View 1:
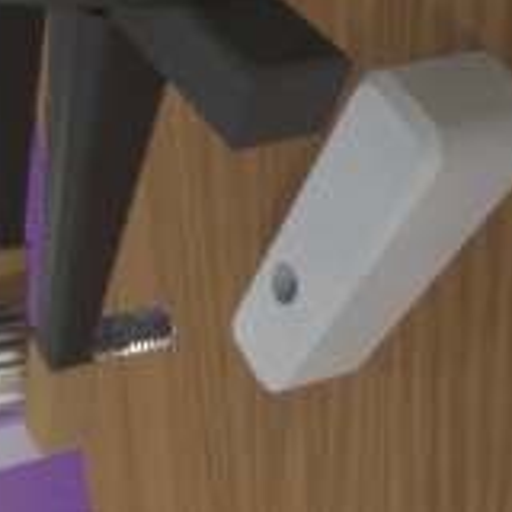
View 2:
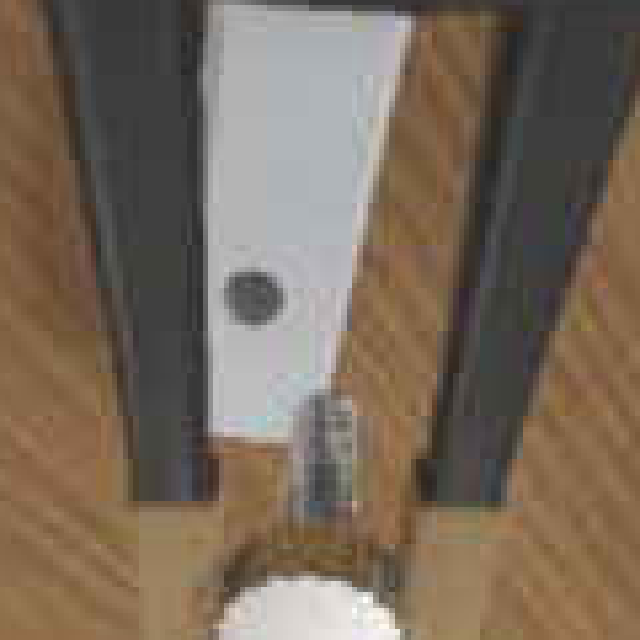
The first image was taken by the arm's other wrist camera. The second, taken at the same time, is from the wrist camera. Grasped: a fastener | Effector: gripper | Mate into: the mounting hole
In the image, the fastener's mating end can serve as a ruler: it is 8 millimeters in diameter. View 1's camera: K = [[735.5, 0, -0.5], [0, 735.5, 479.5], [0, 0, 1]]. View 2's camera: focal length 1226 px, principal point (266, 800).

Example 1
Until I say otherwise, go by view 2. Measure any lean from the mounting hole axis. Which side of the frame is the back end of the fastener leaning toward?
Left

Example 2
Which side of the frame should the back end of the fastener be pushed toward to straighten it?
Right

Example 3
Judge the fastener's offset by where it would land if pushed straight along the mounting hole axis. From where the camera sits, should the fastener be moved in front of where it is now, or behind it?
behind
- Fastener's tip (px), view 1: (166, 324)
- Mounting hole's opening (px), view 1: (284, 284)
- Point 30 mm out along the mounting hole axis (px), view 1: (154, 315)
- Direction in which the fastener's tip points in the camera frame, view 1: [0.96, -0.21, 0.16]
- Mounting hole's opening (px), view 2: (252, 299)
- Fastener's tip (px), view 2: (325, 417)
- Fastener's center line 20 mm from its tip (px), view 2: (316, 537)
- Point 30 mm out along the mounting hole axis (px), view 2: (247, 444)
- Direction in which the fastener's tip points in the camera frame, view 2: [0.08, -0.84, 0.54]
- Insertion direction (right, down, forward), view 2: [0.01, -0.84, 0.55]
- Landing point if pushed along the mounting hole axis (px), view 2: (322, 251)
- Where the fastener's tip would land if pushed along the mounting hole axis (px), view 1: (322, 286)

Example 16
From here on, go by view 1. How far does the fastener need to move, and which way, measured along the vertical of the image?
2.2 mm toward the top

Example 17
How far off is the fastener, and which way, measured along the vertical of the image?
2.2 mm toward the bottom
